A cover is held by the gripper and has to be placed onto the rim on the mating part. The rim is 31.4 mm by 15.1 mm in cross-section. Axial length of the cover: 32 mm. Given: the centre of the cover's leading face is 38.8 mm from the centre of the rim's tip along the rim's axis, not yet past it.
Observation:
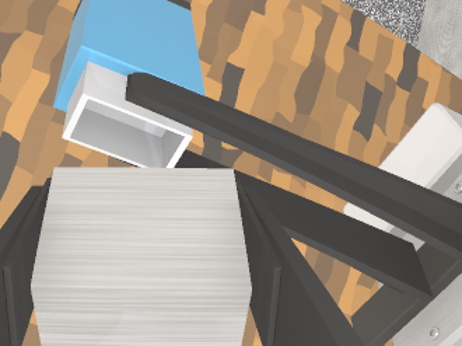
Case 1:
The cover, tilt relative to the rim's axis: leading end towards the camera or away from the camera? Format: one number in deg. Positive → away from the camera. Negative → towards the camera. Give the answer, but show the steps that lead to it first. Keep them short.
Leading end at (143, 203)
30 mm back along its center line: (141, 316)
If it were straight, that would be at (143, 316)
The difference has a component of 0.8 px towards the camera
At about 3.69 px/mm, that's 0.8 / 3.69 = 0.2 mm
Its back end leans asin(0.2 / 30) = 0° that way
So: 0

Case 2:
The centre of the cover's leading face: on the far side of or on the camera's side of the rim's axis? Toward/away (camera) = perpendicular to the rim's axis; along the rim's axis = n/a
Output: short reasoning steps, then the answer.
Leading end at (143, 203), rim at (127, 136)
Gap along the axis ≈ 38.8 mm
Pushed straight on, it lands at (143, 106)
Its miss has a component of 31.2 px towards the camera
Scale that way ≈ 3.22 px/mm
Offset = 31.2 / 3.22 = 9.7 mm
So: camera's side

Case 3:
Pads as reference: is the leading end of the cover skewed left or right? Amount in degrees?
1° right

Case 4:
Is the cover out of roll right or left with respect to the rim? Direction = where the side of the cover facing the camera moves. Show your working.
Across its leading end, its midline runs from (58, 203) to (228, 204)
Matched to the rim, that would run from (63, 174) to (218, 231)
So it's rolled about 25° left
So: left

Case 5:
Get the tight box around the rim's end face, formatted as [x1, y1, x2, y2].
[61, 93, 192, 177]

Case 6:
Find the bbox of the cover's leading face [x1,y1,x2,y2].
[54, 166, 233, 238]

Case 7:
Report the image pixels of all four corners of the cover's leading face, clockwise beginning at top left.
(54, 166), (233, 168), (224, 238), (62, 236)

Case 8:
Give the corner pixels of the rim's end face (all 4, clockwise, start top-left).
(82, 93), (192, 136), (167, 177), (61, 137)

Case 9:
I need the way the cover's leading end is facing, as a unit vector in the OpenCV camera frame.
[0.02, -0.67, 0.74]
